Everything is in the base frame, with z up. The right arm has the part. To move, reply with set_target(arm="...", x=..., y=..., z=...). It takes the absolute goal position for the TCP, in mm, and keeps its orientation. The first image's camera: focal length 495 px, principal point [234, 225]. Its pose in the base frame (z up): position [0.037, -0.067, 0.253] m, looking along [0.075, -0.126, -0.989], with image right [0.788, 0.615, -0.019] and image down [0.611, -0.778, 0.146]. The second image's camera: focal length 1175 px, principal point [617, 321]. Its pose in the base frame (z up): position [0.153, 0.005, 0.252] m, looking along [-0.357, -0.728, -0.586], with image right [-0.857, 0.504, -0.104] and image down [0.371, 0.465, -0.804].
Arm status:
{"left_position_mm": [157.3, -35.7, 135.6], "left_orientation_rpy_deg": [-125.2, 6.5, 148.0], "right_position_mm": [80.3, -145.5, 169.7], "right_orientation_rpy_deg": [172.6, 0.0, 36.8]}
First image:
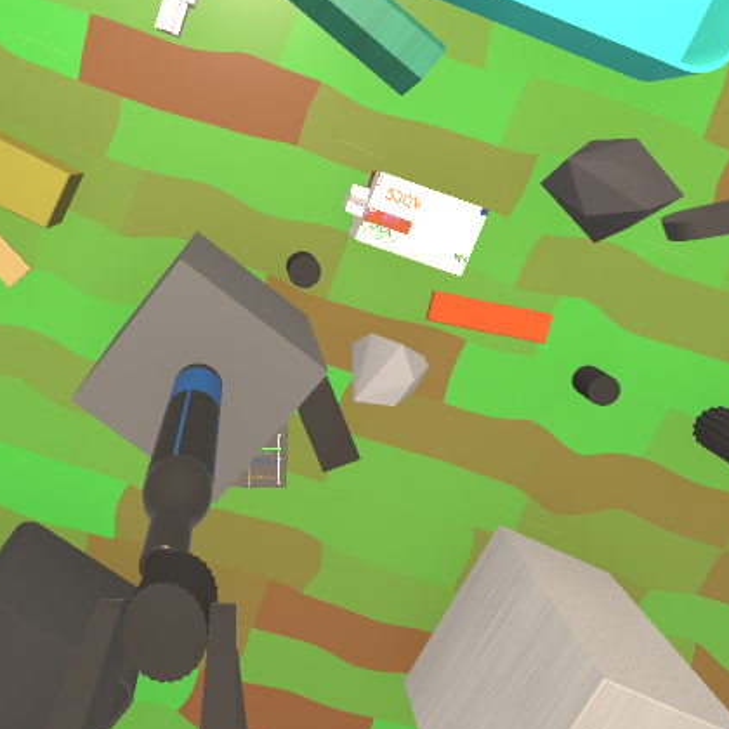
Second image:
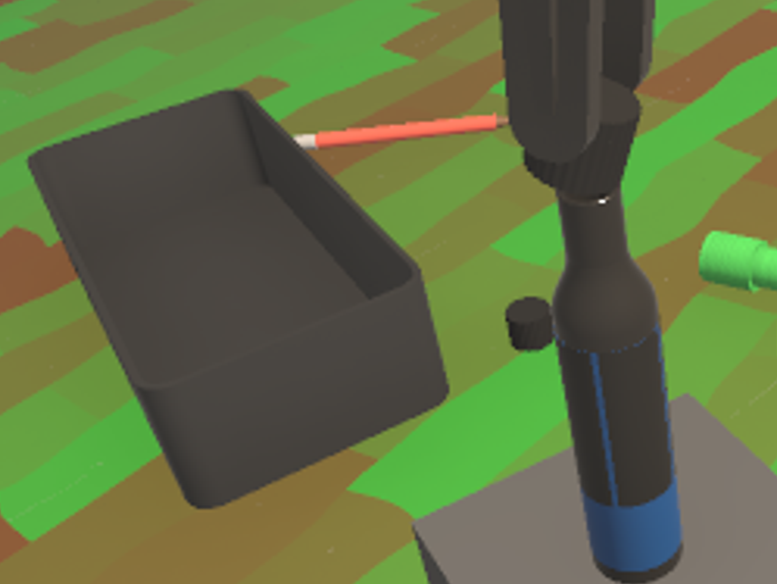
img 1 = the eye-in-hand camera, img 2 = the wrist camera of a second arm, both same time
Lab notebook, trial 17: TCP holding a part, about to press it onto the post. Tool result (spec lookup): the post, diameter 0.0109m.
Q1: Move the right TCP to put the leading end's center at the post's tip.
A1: set_target(arm="right", x=76.7, y=-148.3, z=163.3)

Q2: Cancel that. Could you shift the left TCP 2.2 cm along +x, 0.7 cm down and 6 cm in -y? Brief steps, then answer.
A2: Now at [157.3, -35.7, 135.6]
Move by [22.0, -60.0, -7.0]
x: 157.3 + 22.0 = 179.3
y: -35.7 - 60.0 = -95.7
z: 135.6 - 7.0 = 128.6
=> set_target(arm="left", x=179.3, y=-95.7, z=128.6)
